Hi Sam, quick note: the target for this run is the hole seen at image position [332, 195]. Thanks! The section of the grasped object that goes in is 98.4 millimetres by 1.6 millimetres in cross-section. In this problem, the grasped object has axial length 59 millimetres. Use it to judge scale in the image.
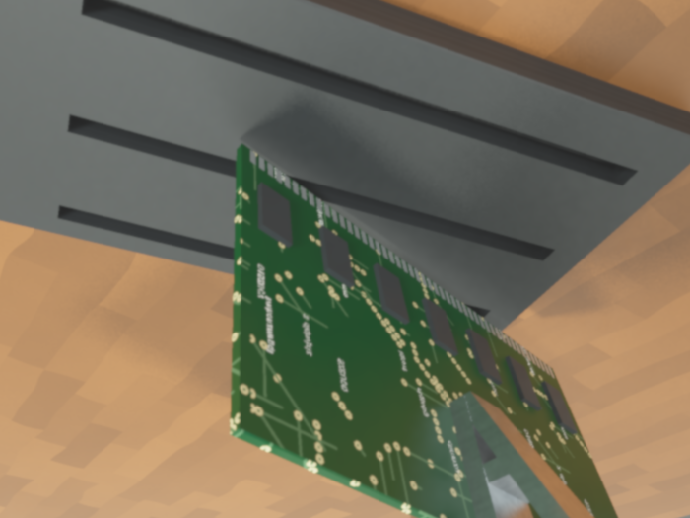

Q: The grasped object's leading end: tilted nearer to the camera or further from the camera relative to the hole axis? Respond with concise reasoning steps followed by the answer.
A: If it were straight, the grasped object would be seen about 51° from end-on
It's seen about 45° from end-on
Its tail end leans 51 - 45 = 6° nearer to the camera, so its leading end points further from the camera
Final answer: further
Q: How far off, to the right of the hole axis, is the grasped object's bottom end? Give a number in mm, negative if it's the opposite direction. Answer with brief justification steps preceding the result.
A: Leading end at (420, 276), hole at (332, 195)
Gap along the axis ≈ 5.1 mm
Pushed straight in, it lands at (417, 258)
Its miss has a component of 75.4 px to the right
Scale that way ≈ 4.98 px/mm
Offset = 75.4 / 4.98 = 15.1 mm
Final answer: 15.1
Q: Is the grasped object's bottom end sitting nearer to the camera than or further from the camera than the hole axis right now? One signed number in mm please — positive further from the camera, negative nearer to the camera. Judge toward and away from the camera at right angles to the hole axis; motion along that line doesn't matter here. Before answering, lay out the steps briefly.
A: Leading end at (420, 276), hole at (332, 195)
Gap along the axis ≈ 5.1 mm
Pushed straight in, it lands at (417, 258)
Its miss has a component of 75.3 px further from the camera
Scale that way ≈ 3.41 px/mm
Offset = 75.3 / 3.41 = 22.1 mm
Final answer: 22.1
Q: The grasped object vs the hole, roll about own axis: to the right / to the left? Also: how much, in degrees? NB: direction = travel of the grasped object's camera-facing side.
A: right, 21°
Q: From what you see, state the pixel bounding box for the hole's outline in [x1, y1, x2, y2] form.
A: [70, 115, 553, 260]
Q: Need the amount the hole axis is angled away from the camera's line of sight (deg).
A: 42°
